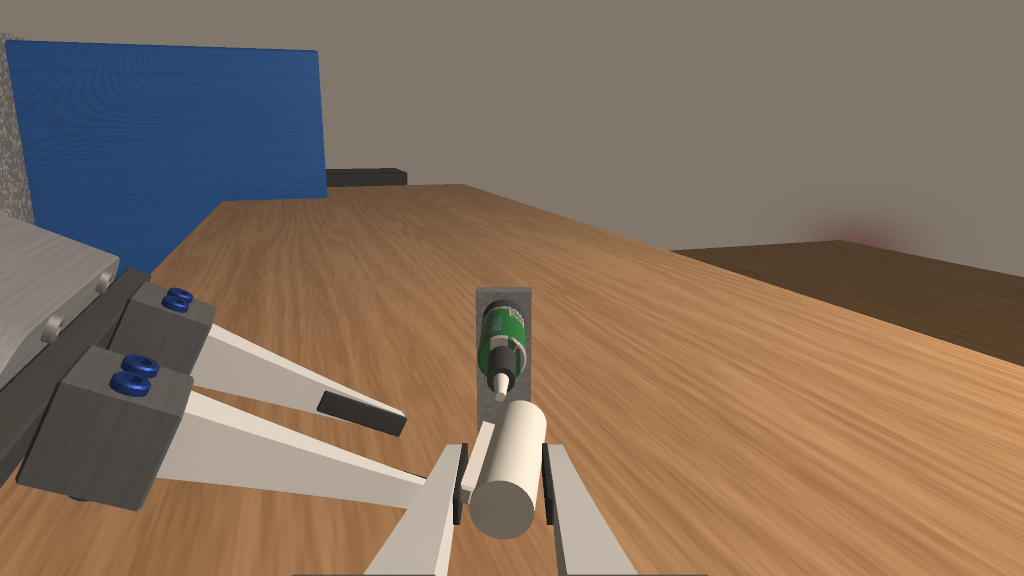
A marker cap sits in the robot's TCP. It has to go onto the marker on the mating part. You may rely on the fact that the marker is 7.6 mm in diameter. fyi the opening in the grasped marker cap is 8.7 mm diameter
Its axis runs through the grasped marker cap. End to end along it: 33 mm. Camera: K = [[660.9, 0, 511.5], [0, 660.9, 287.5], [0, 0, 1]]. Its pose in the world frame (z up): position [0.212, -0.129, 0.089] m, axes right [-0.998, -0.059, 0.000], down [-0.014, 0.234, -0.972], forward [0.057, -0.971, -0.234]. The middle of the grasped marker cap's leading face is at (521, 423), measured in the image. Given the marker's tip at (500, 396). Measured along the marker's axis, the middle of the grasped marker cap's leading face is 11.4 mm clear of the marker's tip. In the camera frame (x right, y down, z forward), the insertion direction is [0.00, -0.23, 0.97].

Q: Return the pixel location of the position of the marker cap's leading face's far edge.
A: (521, 446)
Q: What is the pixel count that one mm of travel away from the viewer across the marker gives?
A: 4.1
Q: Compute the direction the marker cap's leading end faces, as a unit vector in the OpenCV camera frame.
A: [0.11, -0.23, 0.97]
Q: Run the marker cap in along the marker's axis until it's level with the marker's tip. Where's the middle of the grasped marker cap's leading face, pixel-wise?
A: (520, 402)
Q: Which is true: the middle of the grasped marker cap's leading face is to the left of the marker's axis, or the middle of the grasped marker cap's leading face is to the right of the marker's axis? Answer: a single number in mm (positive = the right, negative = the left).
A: 4.6
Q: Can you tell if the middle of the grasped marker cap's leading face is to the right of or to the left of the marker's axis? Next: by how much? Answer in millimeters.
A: right, 4.6 mm
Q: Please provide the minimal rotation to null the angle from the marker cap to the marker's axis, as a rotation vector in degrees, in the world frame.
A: [0, 0, 6]
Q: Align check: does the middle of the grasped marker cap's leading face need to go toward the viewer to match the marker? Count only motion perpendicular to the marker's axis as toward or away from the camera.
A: yes
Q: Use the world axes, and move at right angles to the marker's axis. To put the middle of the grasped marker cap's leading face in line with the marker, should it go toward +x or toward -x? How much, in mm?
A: +x, 4.6 mm
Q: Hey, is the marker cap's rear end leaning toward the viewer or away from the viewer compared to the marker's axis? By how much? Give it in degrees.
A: 0°
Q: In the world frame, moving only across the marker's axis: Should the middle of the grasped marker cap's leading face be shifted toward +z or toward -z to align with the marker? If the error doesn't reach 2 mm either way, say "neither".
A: neither
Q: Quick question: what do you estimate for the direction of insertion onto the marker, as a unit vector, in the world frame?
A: [0.06, -1.00, 0.00]
